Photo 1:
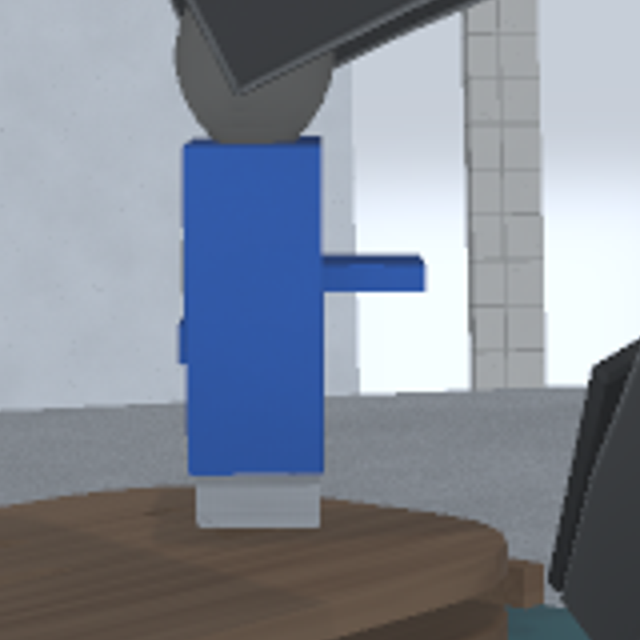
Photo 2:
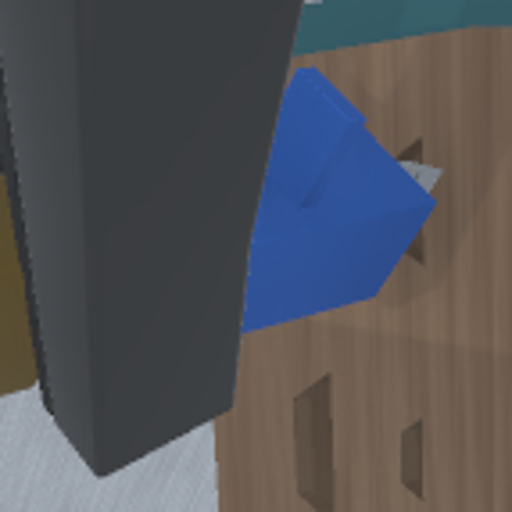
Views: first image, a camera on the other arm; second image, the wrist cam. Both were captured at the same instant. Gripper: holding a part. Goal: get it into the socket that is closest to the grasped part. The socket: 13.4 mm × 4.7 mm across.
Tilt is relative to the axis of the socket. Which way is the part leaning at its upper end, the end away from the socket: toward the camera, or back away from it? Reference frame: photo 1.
Toward the camera

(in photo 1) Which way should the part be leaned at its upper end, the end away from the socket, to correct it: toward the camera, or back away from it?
Back away from it

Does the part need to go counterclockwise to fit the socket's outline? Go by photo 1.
Yes

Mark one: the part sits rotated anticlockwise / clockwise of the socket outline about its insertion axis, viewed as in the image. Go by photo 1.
clockwise

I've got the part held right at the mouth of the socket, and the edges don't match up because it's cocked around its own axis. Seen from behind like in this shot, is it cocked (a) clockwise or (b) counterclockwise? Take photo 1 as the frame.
a
